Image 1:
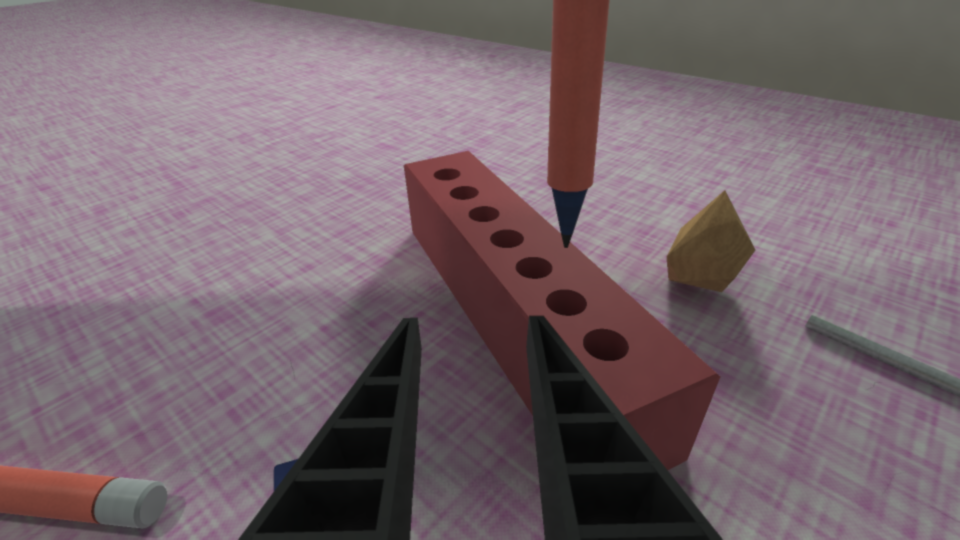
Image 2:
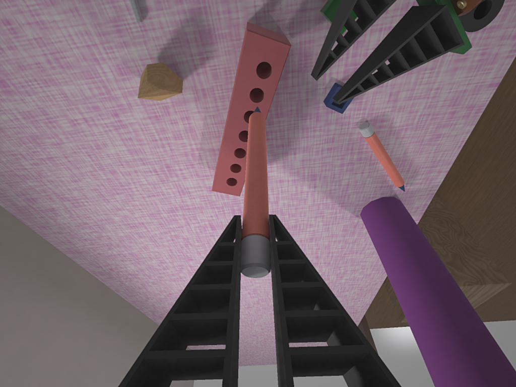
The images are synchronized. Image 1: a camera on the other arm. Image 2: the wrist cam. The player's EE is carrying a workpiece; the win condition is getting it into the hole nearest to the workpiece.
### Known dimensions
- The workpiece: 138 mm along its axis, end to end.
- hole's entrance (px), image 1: (566, 302)
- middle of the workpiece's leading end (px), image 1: (566, 247)
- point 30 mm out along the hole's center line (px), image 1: (574, 219)
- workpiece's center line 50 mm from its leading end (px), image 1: (577, 64)
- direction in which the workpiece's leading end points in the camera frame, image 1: [0.04, 0.83, 0.55]
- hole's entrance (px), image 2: (256, 95)
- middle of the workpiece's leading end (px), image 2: (257, 107)
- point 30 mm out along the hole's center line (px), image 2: (257, 110)
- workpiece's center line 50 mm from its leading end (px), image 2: (256, 142)
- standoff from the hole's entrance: 20 mm
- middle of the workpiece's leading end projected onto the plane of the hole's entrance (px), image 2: (256, 97)
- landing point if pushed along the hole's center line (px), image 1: (561, 299)
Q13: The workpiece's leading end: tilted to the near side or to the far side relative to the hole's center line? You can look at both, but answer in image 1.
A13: near side
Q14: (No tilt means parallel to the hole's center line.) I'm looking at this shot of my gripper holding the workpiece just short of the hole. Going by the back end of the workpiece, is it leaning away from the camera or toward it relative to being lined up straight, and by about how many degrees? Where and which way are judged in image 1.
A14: Away from the camera, 3.1°
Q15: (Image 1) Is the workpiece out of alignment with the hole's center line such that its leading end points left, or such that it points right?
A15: right
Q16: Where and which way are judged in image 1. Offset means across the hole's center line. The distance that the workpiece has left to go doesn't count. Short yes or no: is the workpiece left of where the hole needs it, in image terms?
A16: Yes
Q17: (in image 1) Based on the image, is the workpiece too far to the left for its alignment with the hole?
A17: Yes
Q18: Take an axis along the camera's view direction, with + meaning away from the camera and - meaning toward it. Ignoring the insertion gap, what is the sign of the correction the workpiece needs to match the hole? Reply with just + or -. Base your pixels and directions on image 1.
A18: -
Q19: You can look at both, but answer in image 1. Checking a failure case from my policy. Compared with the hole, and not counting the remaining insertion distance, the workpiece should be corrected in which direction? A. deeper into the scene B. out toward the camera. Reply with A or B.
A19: B
